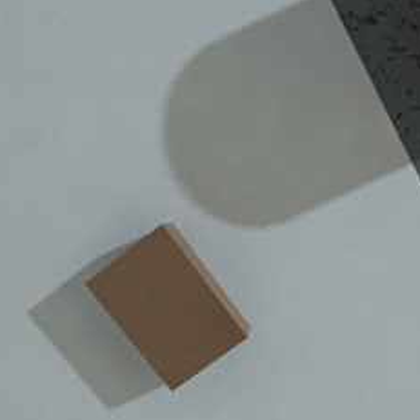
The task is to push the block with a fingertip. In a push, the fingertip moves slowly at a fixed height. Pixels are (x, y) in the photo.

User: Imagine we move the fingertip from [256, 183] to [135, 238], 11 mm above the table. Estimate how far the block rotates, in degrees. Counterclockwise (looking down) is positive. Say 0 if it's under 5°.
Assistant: 28
